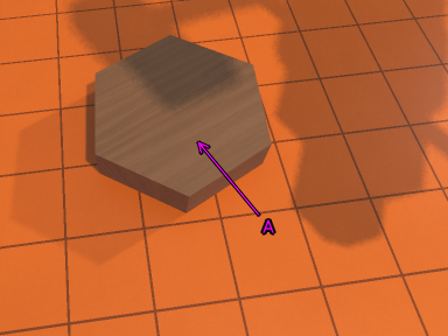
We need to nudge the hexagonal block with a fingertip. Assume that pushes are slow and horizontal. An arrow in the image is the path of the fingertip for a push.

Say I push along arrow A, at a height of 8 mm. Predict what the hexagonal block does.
It slides along with almost no turn.
